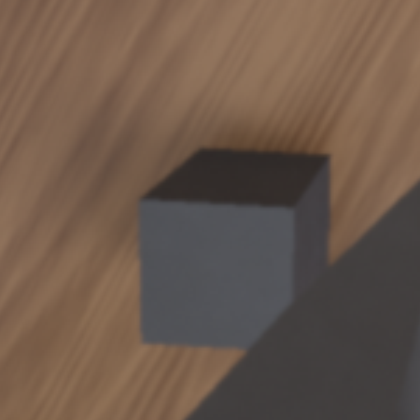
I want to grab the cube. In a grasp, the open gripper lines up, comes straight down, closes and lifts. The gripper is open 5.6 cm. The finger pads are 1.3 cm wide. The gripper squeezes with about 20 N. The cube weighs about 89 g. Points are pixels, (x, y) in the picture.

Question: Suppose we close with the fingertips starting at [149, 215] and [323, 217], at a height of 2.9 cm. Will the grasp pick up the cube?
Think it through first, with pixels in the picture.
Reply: Way in: clear.
The fingers overlap it by 1.8 cm from their tips.
Width at the pads: 4.6 cm
Once gripped, the pads press on it head-on.
Weight: about 89 g
Center of mass: [242, 242], 1.1 cm horizontally from the middle of where it's gripped
The pads can hold that.
Answer: Yes
